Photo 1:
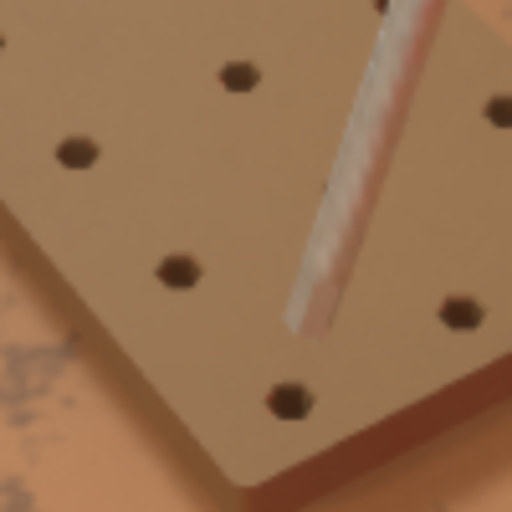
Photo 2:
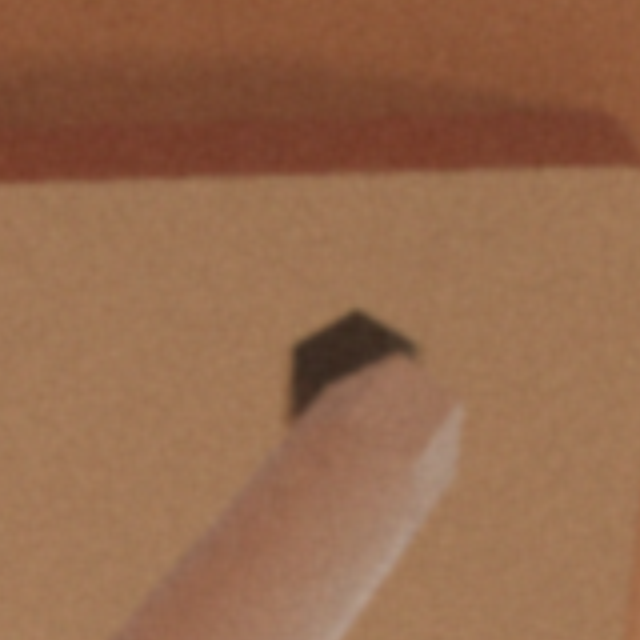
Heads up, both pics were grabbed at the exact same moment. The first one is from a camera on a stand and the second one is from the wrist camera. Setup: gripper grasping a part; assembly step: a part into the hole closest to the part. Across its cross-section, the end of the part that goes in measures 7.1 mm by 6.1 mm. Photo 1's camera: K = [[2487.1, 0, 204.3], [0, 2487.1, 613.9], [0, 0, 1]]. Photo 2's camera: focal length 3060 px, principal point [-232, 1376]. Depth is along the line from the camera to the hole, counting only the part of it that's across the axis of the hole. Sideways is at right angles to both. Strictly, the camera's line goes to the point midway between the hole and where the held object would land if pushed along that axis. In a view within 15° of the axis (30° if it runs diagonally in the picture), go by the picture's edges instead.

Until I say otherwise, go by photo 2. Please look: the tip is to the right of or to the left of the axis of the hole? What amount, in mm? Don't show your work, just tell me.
Right, 1.4 mm
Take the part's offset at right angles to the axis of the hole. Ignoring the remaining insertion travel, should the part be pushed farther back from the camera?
Yes.
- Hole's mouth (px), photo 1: [291, 401]
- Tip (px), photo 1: [306, 326]
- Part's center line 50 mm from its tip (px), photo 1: [411, 23]
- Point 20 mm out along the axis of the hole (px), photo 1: [288, 309]
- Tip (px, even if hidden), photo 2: [394, 427]
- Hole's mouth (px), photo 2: [352, 381]
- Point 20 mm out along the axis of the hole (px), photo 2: [387, 521]
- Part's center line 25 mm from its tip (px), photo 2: [236, 630]
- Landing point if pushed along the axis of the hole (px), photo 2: [357, 290]
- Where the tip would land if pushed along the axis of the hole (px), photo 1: [308, 421]
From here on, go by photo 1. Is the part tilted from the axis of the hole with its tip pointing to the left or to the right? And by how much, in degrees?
Left, 17°
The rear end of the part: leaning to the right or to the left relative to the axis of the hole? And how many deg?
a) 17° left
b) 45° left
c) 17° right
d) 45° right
c
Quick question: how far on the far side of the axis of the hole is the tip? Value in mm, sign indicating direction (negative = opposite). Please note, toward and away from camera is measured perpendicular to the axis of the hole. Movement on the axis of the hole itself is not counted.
-4.0
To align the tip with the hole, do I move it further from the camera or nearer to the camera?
Further
